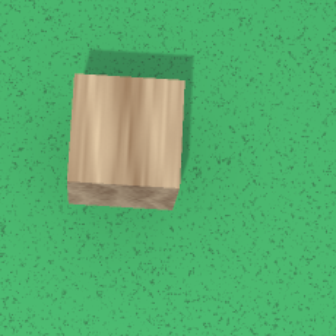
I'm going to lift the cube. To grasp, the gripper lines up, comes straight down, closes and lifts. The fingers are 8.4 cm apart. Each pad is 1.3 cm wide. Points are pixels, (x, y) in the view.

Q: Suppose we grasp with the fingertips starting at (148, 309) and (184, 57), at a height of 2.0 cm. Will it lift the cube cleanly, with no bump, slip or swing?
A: Yes.
